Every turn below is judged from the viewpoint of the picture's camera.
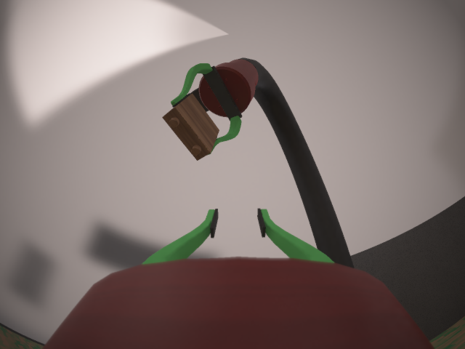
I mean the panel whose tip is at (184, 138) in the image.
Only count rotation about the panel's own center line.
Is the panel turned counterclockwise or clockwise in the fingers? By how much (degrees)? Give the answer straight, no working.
Counterclockwise, 6 degrees
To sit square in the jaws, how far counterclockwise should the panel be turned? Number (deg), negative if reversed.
-6
